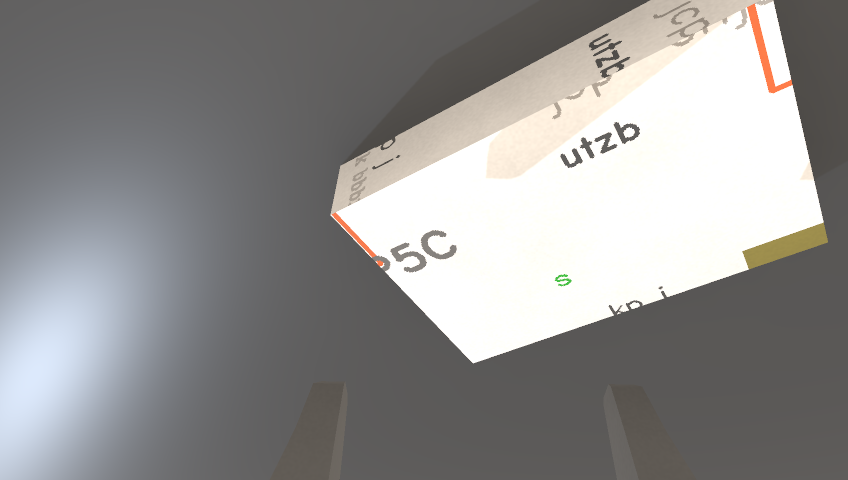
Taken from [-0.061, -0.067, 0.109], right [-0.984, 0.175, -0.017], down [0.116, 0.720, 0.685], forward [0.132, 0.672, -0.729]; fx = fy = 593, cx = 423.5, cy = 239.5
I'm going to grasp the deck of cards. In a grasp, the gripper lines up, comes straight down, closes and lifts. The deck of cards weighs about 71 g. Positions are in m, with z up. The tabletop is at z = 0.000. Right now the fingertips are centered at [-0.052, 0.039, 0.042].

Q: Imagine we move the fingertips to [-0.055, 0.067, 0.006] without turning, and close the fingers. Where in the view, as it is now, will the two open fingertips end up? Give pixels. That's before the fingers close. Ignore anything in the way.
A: [399, 333] and [588, 335]

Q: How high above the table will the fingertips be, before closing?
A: 0.006 m

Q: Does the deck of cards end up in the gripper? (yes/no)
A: no

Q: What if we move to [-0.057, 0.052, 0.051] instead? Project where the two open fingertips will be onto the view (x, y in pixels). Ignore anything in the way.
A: [384, 461] and [640, 464]

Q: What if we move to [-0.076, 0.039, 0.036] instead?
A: [460, 355] and [718, 357]
